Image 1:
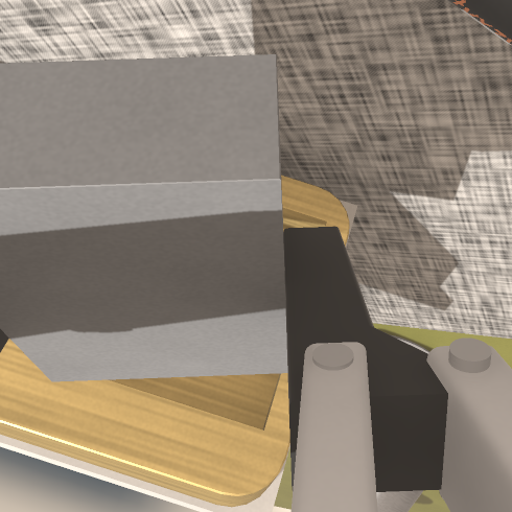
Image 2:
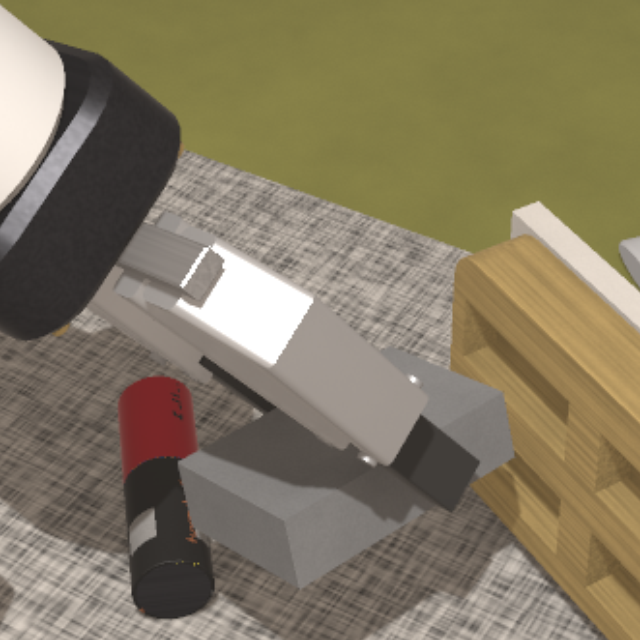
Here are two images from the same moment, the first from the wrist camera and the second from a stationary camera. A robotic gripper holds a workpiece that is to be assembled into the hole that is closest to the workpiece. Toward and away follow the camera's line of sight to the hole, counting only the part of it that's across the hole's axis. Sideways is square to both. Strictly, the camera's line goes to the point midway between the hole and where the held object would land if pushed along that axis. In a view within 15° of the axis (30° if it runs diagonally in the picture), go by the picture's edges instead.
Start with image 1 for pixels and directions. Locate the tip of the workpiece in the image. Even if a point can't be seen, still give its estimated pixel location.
(172, 332)
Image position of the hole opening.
(176, 353)
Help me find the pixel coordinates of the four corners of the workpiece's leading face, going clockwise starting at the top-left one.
(63, 293), (285, 285), (288, 373), (52, 382)
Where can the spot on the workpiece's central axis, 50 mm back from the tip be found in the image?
(115, 194)
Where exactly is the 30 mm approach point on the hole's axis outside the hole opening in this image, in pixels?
(175, 302)
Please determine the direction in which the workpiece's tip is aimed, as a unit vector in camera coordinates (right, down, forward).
[0.01, 0.50, 0.87]
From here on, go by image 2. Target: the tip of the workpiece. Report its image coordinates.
(451, 399)
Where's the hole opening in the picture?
(513, 378)
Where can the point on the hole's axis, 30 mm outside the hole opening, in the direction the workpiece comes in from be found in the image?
(413, 421)
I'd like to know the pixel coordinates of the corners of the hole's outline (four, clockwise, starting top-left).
(465, 298), (569, 401), (564, 461), (462, 356)
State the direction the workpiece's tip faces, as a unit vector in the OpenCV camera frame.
[0.74, -0.31, 0.59]
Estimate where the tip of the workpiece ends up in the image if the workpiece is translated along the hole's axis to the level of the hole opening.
(514, 372)
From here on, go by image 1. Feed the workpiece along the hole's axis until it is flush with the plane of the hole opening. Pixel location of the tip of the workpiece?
(173, 361)
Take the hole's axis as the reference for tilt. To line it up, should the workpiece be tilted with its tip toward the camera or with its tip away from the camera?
Tilt it 2.9° with its tip away from the camera.
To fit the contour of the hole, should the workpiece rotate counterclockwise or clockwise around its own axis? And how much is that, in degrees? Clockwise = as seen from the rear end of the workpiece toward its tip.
Clockwise, 18.0 degrees
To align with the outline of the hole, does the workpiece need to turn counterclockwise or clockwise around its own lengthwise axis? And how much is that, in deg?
Clockwise, 18.0 degrees
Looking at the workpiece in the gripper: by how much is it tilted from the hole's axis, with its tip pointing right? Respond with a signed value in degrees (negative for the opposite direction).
7.7
